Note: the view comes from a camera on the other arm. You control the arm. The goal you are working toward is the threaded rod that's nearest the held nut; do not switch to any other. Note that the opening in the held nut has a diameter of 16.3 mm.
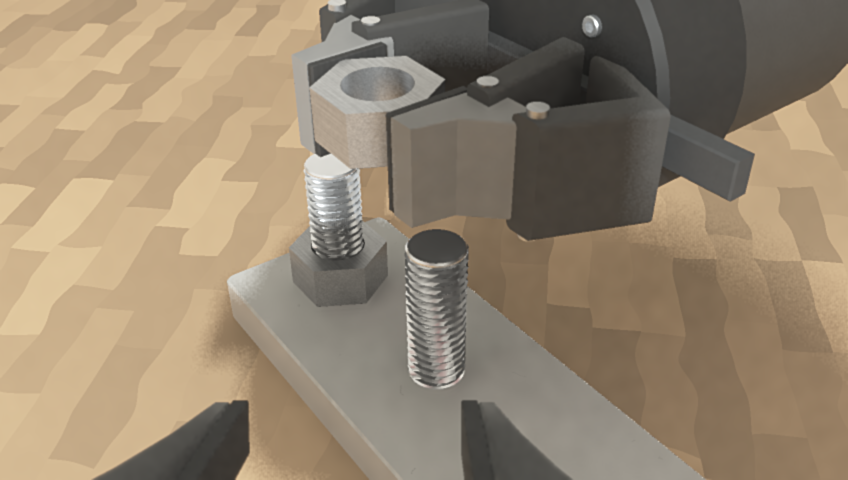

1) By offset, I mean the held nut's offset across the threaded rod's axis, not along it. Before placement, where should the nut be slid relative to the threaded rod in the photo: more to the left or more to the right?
It should be slid more to the right.
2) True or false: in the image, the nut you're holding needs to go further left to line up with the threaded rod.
False
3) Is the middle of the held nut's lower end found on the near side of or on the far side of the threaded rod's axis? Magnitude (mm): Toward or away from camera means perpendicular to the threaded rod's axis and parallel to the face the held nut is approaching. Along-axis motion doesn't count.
2.7 mm to the far side
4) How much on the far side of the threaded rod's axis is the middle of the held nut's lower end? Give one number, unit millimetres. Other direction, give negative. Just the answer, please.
2.7
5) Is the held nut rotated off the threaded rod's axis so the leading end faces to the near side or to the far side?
far side
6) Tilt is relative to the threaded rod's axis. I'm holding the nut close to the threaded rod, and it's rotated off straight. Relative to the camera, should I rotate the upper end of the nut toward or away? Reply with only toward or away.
away
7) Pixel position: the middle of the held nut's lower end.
(380, 137)
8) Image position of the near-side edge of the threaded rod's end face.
(437, 263)
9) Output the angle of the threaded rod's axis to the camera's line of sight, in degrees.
54
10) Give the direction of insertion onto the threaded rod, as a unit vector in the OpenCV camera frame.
[0.01, 0.81, 0.58]
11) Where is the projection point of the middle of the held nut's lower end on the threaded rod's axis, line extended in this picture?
(436, 142)
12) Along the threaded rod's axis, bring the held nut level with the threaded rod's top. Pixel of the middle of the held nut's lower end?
(384, 240)
